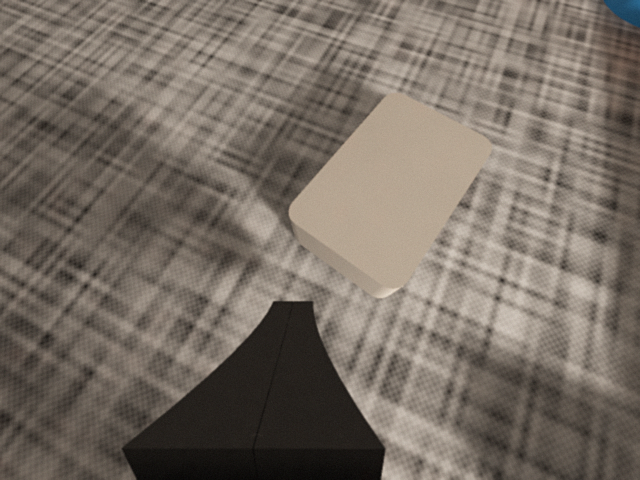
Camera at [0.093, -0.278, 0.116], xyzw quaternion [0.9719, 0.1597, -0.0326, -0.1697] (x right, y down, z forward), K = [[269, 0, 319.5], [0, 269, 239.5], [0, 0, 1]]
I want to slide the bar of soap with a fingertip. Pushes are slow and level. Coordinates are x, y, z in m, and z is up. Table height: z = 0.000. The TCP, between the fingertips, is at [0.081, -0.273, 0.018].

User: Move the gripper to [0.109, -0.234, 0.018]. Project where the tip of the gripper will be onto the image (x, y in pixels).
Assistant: [396, 238]

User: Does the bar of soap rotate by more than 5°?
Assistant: Yes.
